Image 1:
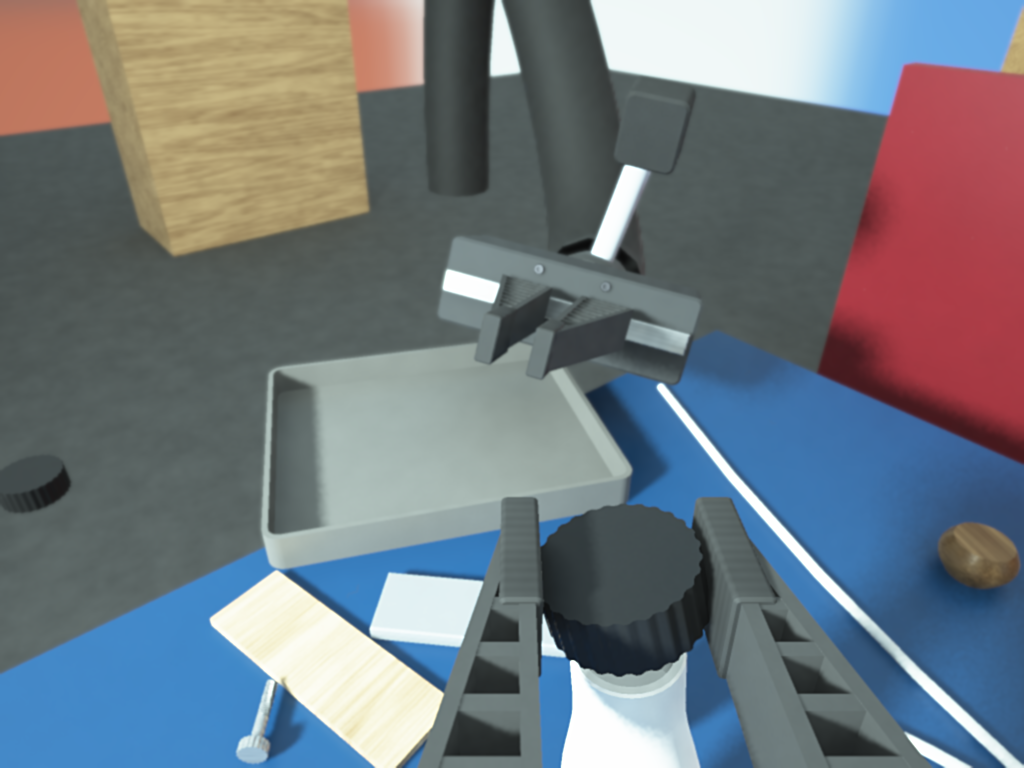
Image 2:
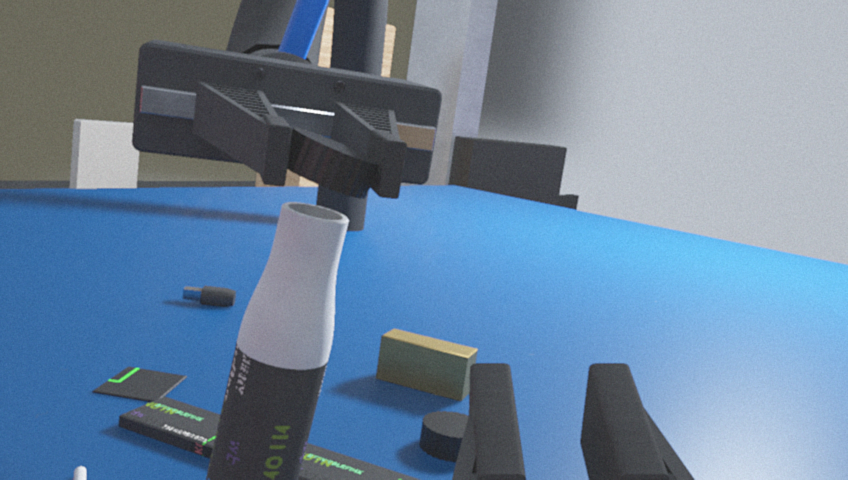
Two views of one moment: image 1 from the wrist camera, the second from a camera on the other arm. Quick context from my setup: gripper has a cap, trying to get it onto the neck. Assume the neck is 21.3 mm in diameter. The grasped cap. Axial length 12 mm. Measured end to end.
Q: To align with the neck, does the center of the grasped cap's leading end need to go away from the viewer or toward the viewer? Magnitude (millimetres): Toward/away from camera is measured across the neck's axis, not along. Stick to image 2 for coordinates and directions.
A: toward, 0.3 mm
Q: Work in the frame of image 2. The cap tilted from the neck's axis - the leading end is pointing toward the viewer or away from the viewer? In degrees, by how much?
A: toward, 1°
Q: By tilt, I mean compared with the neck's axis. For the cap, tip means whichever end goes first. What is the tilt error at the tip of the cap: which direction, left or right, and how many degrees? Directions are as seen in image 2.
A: Left, 9°
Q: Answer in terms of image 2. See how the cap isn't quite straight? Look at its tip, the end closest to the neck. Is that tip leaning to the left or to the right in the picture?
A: Left
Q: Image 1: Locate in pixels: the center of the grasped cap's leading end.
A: x=626, y=607
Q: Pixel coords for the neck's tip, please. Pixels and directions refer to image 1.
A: x=627, y=646
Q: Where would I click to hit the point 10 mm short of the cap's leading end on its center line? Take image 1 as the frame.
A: x=616, y=565
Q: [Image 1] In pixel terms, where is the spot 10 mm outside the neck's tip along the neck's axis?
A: x=626, y=607
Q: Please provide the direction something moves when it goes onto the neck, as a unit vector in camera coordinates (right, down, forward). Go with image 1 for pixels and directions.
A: [0.09, 0.88, 0.47]
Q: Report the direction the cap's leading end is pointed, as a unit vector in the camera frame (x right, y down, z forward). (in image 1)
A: [0.25, 0.86, 0.45]
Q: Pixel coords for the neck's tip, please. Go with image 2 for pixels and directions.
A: x=315, y=211
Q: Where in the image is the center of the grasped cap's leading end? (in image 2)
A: x=322, y=179
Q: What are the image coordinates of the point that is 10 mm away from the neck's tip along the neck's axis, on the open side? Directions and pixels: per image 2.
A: x=322, y=181
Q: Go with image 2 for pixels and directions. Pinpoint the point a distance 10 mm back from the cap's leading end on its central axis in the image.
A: x=335, y=150
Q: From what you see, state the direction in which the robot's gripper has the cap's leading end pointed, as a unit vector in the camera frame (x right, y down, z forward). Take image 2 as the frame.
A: [-0.40, 0.90, 0.14]
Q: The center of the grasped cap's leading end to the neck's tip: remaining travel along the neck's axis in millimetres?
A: 10.3 mm
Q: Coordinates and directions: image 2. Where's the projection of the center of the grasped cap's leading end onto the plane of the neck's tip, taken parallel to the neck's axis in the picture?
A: x=315, y=211
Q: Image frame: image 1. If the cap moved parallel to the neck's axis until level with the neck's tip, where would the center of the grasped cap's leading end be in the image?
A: x=627, y=647
